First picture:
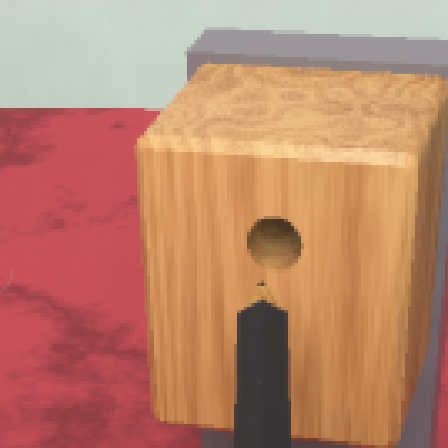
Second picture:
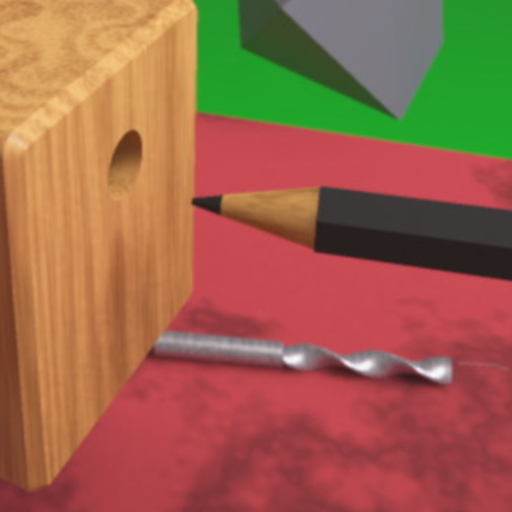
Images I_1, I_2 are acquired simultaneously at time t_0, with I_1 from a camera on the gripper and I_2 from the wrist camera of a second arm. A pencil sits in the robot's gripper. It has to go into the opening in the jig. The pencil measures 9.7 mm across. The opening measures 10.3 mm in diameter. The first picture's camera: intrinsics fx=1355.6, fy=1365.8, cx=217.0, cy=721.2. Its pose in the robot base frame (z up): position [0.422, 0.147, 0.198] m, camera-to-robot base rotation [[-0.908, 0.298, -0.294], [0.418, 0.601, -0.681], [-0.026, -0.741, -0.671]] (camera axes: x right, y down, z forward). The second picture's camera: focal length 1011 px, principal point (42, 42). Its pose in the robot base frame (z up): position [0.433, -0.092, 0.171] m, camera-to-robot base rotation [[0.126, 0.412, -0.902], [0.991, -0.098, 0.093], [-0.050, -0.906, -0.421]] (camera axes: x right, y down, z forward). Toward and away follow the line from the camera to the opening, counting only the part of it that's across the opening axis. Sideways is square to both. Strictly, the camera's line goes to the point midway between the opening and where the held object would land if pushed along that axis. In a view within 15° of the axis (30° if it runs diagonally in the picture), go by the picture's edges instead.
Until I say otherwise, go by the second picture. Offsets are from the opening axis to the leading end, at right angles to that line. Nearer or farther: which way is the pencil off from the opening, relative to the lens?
Farther

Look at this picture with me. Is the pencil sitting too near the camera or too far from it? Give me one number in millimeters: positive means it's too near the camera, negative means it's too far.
-1.8 mm
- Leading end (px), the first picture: (262, 283)
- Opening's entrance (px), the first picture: (274, 244)
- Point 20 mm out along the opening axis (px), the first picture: (248, 292)
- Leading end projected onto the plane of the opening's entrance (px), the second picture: (126, 182)

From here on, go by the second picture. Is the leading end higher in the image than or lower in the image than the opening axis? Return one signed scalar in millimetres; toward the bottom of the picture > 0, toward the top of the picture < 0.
2.3
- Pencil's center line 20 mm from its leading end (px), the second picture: (344, 222)
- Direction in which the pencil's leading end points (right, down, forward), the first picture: [0.02, -0.67, 0.75]
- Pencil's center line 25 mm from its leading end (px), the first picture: (262, 348)
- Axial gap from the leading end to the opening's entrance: 10.1 mm
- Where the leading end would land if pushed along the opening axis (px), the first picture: (274, 260)
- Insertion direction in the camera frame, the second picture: [-0.84, -0.19, 0.50]
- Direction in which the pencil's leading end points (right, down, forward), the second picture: [-0.95, -0.09, 0.32]

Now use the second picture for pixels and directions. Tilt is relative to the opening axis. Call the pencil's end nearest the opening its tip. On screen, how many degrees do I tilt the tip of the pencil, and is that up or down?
8°, up

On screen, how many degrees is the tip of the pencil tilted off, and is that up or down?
8°, down
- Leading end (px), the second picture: (192, 201)

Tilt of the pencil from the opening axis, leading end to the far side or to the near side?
Near side

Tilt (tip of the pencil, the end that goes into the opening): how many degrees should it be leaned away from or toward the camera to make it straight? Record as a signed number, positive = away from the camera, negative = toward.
11°
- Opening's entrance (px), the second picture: (125, 165)
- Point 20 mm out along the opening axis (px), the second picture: (261, 203)

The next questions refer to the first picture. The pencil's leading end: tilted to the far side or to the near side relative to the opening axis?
Far side

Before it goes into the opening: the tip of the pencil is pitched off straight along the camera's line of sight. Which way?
Away from the lens
